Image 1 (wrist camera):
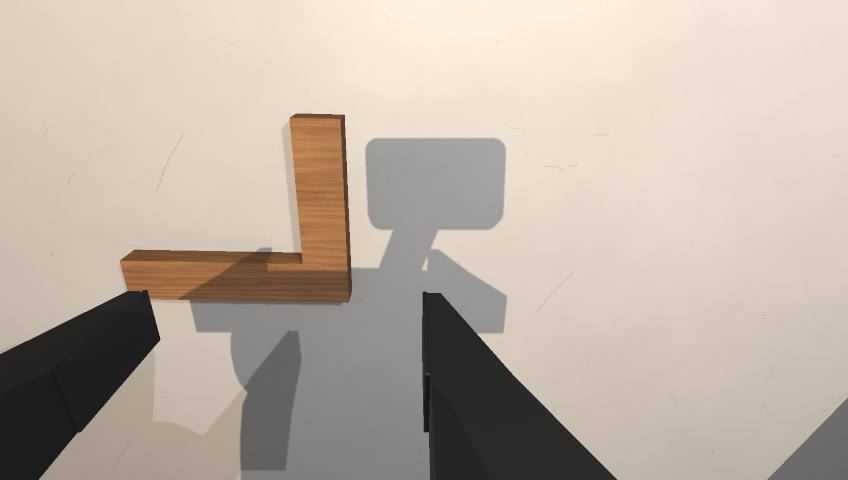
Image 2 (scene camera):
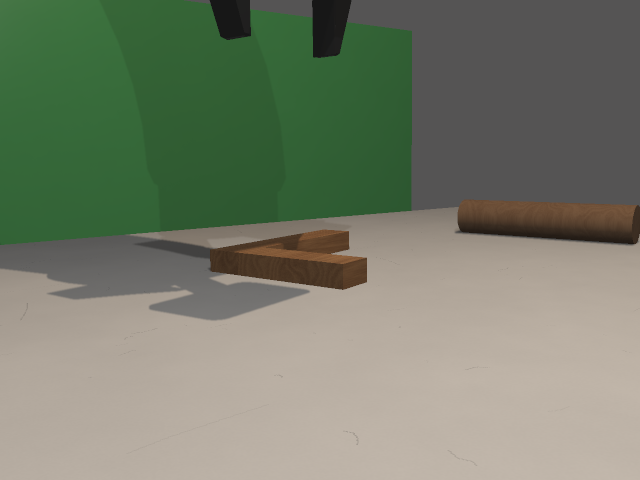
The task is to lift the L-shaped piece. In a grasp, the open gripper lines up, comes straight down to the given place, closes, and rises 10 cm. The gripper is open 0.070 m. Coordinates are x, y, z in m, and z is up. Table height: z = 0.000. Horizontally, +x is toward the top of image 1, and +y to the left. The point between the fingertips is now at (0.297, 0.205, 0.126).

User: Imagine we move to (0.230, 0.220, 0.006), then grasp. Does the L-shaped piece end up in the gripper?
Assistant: No
